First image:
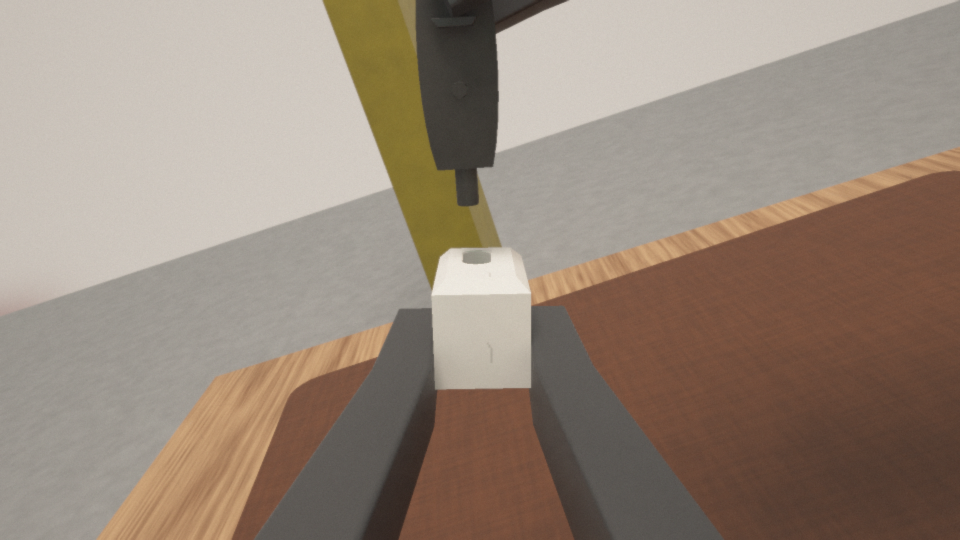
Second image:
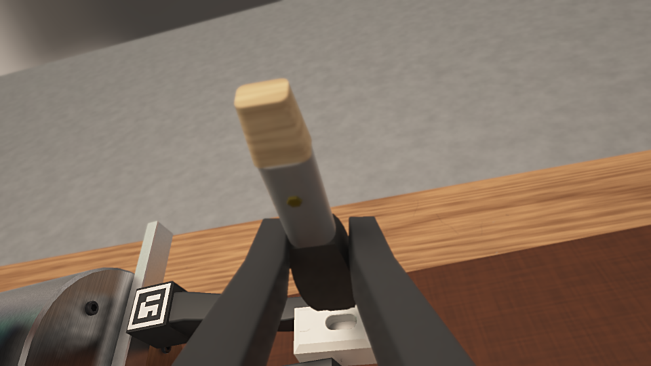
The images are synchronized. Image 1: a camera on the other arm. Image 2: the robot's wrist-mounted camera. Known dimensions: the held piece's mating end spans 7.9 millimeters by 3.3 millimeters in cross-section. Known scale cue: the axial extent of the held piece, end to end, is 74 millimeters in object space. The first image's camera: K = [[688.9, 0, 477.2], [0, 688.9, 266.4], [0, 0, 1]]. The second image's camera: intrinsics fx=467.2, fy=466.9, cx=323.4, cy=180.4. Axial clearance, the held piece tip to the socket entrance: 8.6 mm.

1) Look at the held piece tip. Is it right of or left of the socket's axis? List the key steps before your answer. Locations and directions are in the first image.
Tip at (468, 201), socket at (476, 256)
Gap along the axis ≈ 8.6 mm
Pushed straight in, it lands at (469, 255)
Its miss has a component of 7.3 px left
Scale that way ≈ 6.33 px/mm
Offset = 7.3 / 6.33 = 1.2 mm
Answer: left
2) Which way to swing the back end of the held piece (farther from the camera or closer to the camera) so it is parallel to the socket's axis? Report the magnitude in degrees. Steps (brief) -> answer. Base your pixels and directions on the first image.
If it were straight, the held piece would be seen about 81° from end-on
It's seen about 80° from end-on
Its back end leans 81 - 80 = 1° closer to the camera, so its tip points farther from the camera
Answer: farther, 1 deg
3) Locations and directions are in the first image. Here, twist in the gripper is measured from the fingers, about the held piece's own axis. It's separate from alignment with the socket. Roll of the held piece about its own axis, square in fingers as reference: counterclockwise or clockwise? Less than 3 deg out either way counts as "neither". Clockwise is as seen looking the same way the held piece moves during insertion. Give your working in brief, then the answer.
Across its tip, its midline runs from (457, 202) to (479, 201)
Square in the fingers, that would run from (457, 202) to (479, 201)
So it's rolled about 0°
Answer: neither
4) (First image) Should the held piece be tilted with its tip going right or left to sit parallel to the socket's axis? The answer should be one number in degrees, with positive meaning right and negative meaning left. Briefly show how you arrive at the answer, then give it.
Tip at (468, 201)
20 mm back along its center line: (459, 68)
If it were straight, that would be at (465, 68)
The difference has a component of 6.1 px left
At about 6.76 px/mm, that's 6.1 / 6.76 = 0.9 mm
Its back end leans asin(0.9 / 20) = 3° that way, so its tip points right
Answer: -3
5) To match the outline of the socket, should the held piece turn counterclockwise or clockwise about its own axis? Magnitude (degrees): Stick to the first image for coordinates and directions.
0 deg
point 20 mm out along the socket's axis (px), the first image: (474, 127)
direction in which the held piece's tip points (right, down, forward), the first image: [0.06, 0.96, 0.26]
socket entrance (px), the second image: (340, 321)
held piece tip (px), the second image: (339, 305)
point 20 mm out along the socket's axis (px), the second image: (329, 291)
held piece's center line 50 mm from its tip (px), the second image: (296, 189)
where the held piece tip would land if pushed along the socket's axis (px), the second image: (343, 317)
